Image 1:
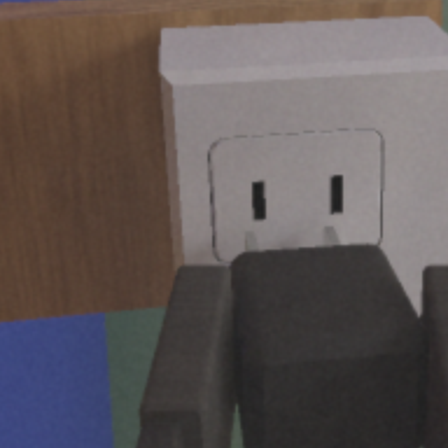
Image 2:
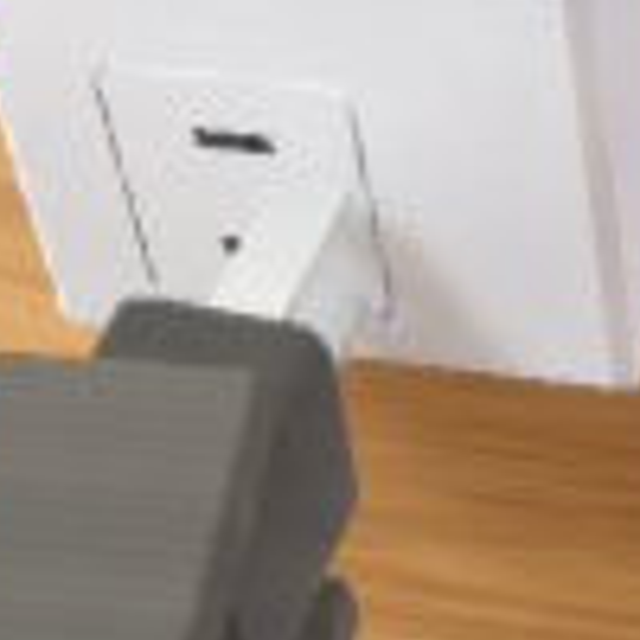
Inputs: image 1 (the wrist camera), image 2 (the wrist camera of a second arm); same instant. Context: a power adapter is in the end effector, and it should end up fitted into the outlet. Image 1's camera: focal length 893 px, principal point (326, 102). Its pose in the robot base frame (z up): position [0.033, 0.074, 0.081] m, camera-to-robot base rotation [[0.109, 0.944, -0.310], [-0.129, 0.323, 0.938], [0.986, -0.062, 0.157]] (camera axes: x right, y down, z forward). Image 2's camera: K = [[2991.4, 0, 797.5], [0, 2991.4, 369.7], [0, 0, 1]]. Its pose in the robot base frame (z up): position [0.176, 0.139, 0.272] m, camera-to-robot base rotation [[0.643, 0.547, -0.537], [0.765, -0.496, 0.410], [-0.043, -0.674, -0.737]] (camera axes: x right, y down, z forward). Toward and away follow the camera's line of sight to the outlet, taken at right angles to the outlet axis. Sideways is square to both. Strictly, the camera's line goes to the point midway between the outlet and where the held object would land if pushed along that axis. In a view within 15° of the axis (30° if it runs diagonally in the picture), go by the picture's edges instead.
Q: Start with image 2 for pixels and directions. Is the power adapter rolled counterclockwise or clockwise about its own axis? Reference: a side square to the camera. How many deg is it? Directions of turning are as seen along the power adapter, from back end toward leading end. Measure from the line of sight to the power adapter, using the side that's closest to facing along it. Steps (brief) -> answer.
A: Across its leading end, its midline runs from (291, 233) to (361, 246)
Square to the camera, that would run from (292, 222) to (360, 257)
So it's rolled about 26° counterclockwise
Answer: 26° counterclockwise
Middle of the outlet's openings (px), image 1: (298, 197)
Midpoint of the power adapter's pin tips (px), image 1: (288, 245)
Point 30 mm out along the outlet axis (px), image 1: (330, 298)
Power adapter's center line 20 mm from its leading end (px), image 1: (308, 307)
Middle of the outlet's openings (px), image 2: (247, 196)
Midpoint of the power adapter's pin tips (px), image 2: (326, 239)
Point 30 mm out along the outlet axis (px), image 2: (125, 462)
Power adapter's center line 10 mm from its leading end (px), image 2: (283, 323)
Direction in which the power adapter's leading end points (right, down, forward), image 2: [0.25, -0.71, 0.65]
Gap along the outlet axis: 2.1 mm
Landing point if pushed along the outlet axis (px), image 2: (333, 222)
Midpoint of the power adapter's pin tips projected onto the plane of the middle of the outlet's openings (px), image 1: (287, 239)
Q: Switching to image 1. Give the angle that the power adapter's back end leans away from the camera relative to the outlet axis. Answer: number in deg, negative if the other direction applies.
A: -3
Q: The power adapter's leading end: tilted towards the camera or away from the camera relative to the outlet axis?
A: Away
